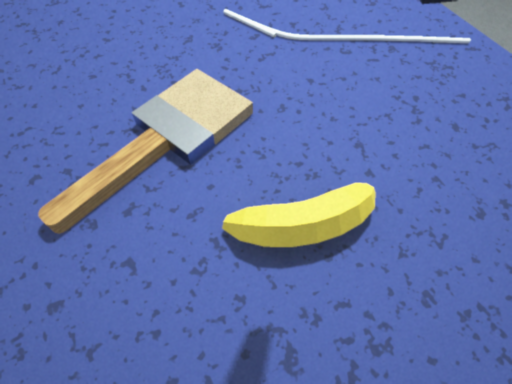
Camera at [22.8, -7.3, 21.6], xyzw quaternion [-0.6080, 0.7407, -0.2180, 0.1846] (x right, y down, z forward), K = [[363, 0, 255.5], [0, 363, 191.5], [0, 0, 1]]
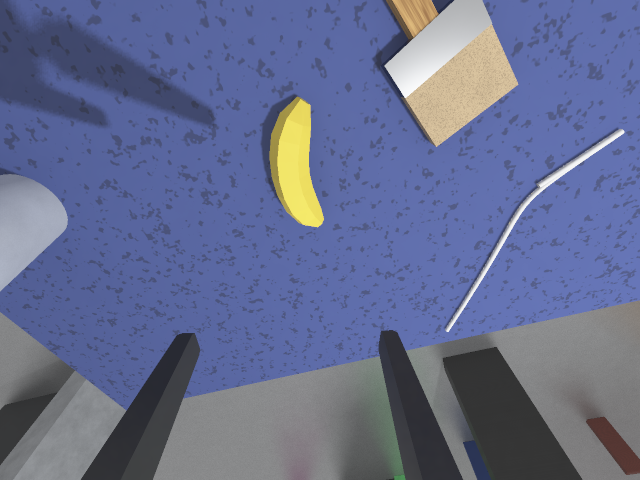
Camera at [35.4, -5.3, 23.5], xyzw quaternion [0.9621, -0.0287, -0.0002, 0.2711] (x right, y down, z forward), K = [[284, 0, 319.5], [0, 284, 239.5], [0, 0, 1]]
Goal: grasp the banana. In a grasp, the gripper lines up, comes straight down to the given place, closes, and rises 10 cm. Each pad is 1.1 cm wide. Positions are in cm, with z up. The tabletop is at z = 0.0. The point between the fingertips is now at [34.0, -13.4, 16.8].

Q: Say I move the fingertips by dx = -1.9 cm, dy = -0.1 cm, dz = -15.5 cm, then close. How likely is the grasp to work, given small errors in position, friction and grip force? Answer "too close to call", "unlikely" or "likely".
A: too close to call

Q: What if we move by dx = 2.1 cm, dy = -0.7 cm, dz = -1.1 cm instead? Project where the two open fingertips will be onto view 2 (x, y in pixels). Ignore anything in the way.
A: [265, 327] and [426, 325]

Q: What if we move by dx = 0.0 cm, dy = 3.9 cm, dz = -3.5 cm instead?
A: [201, 198] and [367, 197]

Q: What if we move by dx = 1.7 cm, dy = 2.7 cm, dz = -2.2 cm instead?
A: [242, 240] and [417, 238]

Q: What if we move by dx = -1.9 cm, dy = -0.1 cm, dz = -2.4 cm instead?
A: [173, 297] and [323, 296]
